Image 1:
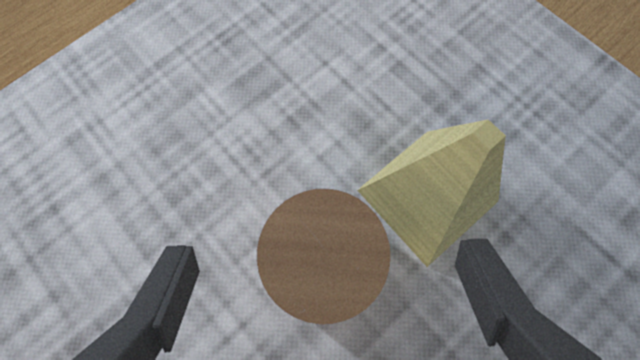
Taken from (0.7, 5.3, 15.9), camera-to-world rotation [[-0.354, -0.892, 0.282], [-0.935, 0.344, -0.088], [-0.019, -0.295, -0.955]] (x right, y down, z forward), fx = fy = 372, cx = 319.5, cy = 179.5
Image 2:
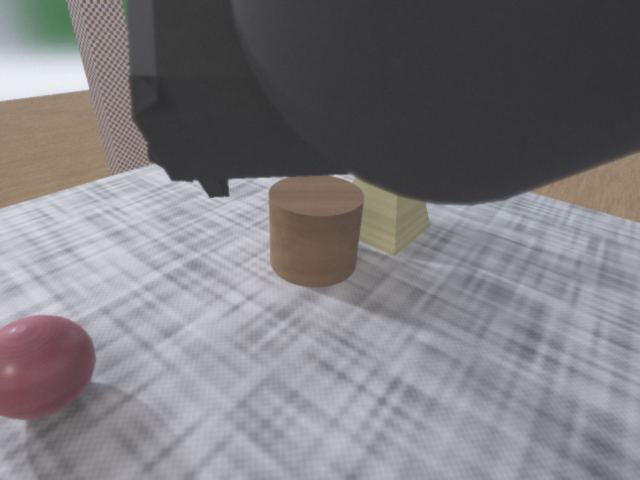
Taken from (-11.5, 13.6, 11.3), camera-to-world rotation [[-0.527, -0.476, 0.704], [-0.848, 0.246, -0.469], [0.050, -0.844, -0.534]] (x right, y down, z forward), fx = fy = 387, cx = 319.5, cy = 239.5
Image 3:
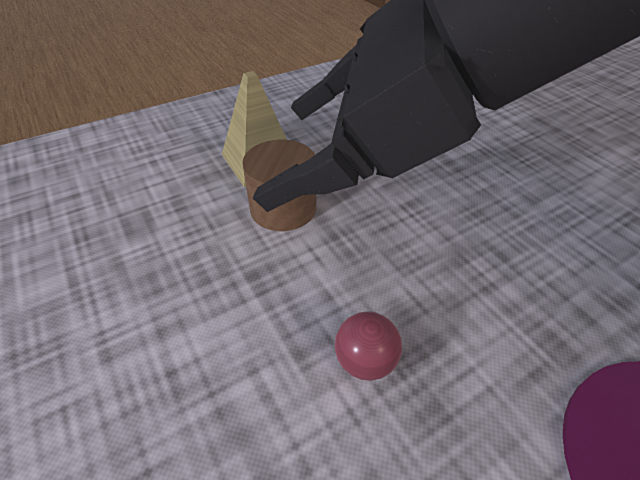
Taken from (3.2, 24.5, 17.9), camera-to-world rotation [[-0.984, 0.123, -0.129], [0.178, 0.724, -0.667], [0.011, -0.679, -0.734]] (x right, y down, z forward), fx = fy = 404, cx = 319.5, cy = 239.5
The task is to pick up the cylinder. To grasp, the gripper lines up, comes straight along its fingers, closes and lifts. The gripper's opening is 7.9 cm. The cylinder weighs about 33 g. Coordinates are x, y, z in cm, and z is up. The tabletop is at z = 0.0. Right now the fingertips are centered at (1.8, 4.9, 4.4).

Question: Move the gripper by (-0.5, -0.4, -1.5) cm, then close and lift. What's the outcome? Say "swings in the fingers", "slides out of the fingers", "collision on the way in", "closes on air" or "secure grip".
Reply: secure grip

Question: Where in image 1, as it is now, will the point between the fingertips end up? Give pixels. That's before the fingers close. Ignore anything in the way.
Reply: (342, 269)

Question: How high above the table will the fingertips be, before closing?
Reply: 2.9 cm

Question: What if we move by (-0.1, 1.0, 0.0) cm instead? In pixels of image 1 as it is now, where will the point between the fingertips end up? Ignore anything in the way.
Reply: (297, 271)

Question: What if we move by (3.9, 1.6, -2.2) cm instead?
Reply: (253, 181)

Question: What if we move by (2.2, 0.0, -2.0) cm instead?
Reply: (305, 205)
